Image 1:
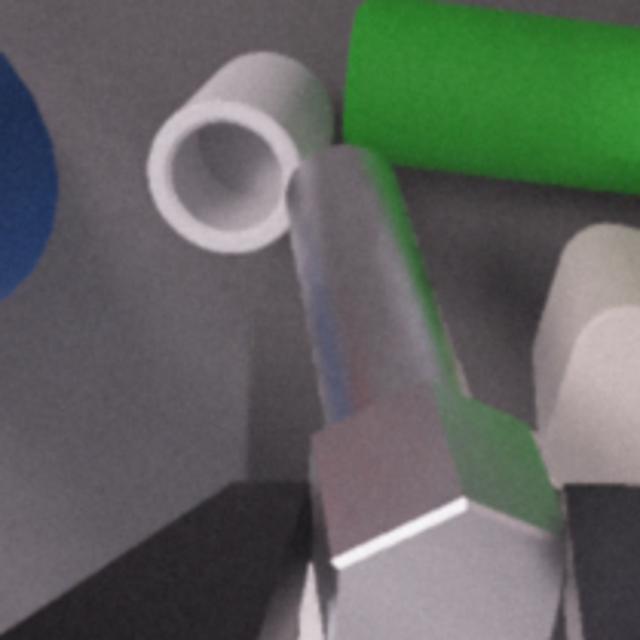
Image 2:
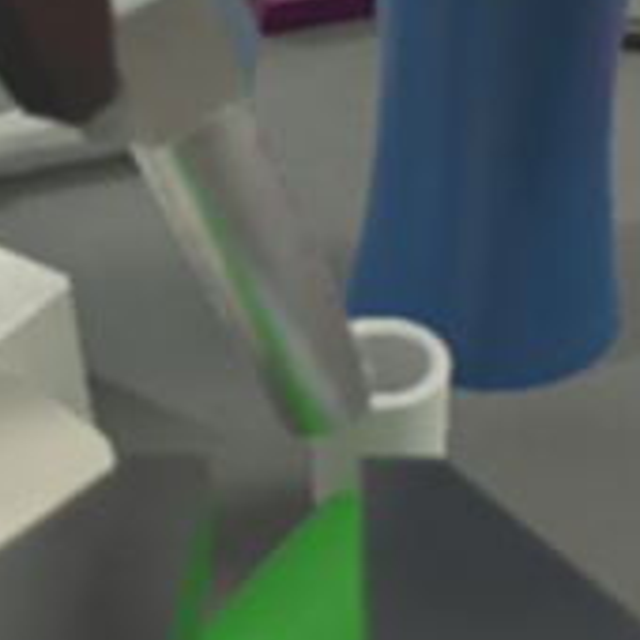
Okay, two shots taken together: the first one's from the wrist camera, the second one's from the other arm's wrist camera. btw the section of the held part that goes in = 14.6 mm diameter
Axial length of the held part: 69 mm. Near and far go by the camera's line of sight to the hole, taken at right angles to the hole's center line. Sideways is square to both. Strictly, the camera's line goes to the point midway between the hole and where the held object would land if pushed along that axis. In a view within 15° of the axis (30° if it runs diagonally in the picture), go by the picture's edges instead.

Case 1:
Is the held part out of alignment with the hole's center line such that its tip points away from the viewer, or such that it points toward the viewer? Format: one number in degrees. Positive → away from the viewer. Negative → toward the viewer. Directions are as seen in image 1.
-4
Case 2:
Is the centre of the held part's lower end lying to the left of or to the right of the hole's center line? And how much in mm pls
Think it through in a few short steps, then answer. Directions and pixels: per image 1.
Tip at (342, 197), hole at (226, 179)
Gap along the axis ≈ 4.8 mm
Pushed straight in, it lands at (346, 186)
Its miss has a component of 108.8 px to the right
Scale that way ≈ 7.82 px/mm
Offset = 108.8 / 7.82 = 13.9 mm
=> right, 13.9 mm
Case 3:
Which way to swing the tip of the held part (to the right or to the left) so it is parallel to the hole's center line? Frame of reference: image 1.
right
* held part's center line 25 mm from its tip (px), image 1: (371, 308)
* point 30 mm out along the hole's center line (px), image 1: (170, 257)
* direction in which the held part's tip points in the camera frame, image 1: [-0.21, -0.60, 0.77]
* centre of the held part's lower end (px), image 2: (324, 396)
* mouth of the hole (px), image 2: (379, 359)
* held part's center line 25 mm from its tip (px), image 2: (260, 265)
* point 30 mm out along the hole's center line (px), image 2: (381, 185)
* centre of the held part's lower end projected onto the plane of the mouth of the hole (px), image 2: (324, 422)
